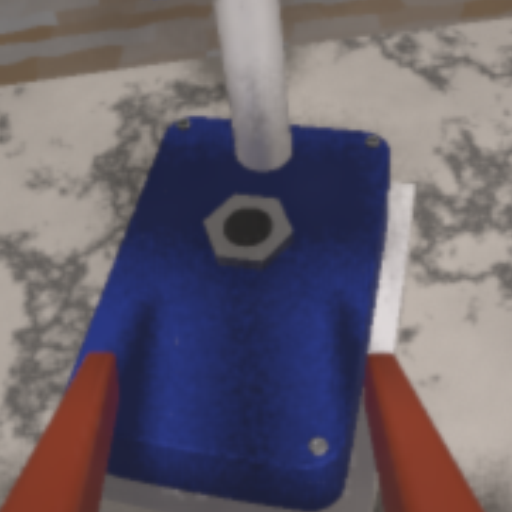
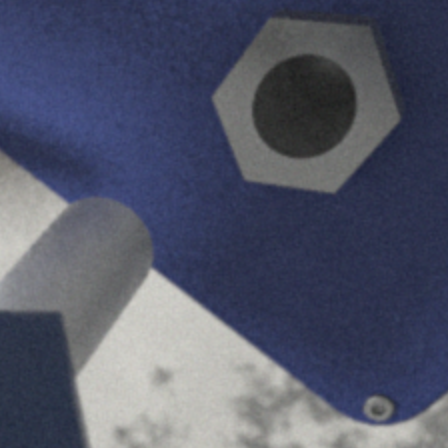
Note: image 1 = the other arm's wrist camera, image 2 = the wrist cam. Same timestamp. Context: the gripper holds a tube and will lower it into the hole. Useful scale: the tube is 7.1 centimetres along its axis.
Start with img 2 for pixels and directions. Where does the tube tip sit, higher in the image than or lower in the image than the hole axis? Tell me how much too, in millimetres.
Lower, 4.1 mm
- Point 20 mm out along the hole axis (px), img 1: (239,174)
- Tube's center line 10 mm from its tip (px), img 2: (67,291)
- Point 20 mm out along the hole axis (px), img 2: (266,166)
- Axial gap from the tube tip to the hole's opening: 39.5 mm
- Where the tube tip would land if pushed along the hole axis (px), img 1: (277,260)
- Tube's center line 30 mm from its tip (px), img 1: (251,40)
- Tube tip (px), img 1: (264,150)
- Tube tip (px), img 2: (100,250)
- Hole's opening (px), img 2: (303,108)
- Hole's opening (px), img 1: (247,226)
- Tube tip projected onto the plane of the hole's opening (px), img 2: (199,124)

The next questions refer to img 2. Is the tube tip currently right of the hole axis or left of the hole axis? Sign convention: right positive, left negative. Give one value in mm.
-12.6

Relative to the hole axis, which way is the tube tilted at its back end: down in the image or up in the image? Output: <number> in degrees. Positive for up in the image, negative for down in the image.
0

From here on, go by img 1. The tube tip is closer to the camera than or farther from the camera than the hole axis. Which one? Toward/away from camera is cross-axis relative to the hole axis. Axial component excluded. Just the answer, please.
Closer

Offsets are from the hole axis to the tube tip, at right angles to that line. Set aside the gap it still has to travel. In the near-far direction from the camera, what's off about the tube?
It's too near the camera.
